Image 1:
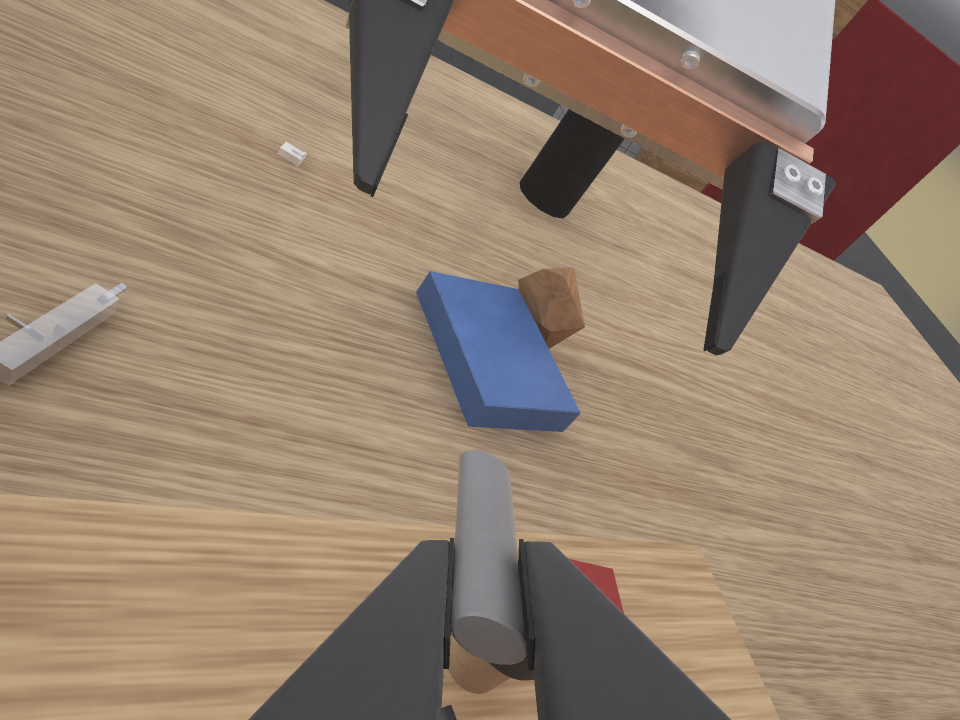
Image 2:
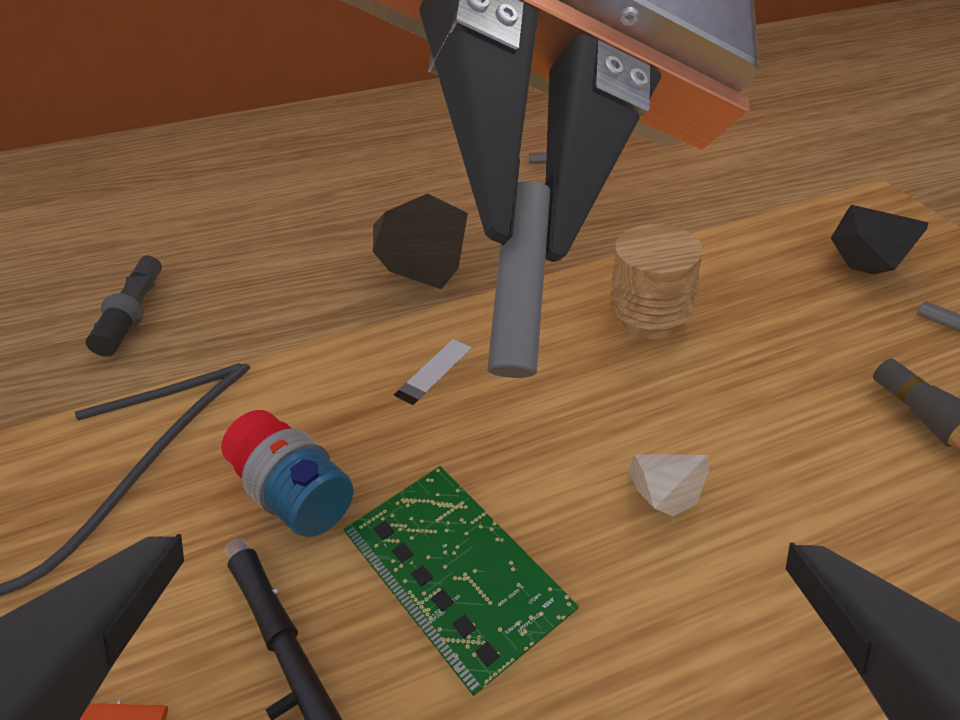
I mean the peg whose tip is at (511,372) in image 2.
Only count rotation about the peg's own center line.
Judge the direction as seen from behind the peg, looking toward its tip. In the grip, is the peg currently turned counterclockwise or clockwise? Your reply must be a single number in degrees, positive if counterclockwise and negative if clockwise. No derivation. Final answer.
-32
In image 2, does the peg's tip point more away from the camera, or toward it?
Toward
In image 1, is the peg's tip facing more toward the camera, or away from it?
Away
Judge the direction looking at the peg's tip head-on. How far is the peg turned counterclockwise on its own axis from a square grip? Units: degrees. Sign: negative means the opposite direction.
32
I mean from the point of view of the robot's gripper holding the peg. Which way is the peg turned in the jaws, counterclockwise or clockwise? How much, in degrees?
Clockwise, 32°
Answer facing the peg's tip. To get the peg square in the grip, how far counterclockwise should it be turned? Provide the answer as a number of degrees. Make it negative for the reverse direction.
-32
